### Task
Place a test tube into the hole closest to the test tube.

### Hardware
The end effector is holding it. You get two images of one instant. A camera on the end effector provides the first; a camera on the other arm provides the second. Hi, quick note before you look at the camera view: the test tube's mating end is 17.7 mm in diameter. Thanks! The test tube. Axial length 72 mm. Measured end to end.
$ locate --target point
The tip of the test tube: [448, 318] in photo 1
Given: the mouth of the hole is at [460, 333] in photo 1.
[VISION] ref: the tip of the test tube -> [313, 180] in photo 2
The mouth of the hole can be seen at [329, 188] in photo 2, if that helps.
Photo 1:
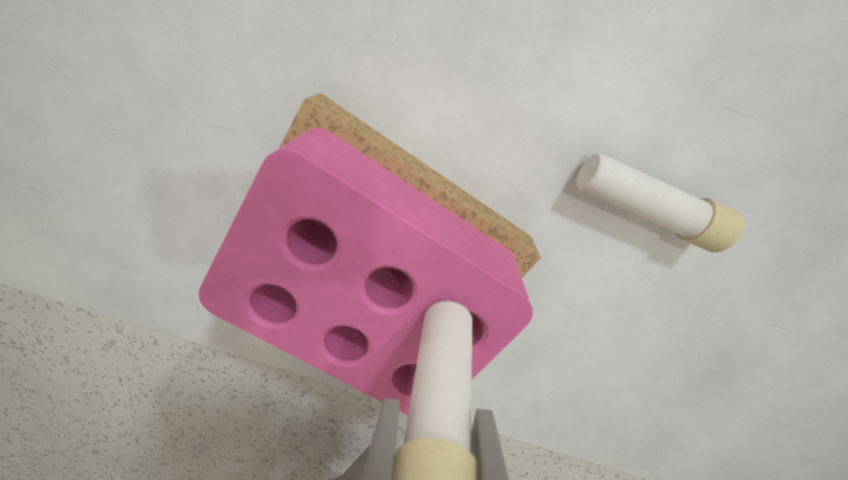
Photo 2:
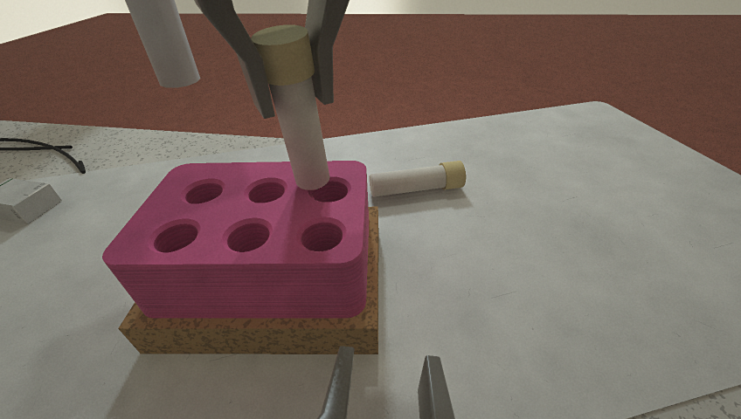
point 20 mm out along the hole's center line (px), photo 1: [462, 370]
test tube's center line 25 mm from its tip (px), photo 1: [443, 369]
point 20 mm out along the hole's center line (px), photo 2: [325, 155]
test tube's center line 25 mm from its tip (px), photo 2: [303, 139]
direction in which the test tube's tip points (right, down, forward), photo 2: [0.06, 0.71, 0.71]
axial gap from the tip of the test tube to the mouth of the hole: 0.3 cm
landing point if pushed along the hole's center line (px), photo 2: [313, 184]
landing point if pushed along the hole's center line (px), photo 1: [448, 314]

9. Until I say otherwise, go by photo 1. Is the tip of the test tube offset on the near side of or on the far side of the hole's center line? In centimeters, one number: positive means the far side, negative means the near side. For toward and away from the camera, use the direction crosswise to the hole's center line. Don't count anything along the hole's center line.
-0.9

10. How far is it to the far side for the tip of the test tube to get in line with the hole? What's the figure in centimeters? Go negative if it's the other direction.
+0.9

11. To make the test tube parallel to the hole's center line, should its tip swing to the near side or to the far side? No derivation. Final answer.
far side

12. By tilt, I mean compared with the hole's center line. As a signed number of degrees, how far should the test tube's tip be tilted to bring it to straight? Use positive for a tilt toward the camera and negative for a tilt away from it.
-3°

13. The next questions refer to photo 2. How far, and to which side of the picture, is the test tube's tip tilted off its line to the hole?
3° to the right

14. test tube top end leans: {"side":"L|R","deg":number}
{"side":"L","deg":3}

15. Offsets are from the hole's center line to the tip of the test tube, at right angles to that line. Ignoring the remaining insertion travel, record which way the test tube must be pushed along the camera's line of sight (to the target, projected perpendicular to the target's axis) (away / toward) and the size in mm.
Toward, 6 mm

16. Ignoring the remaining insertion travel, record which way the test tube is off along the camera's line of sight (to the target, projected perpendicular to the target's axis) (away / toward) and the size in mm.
Away, 6 mm

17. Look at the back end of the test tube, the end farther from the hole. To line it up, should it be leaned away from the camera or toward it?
Away

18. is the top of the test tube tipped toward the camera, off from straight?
yes
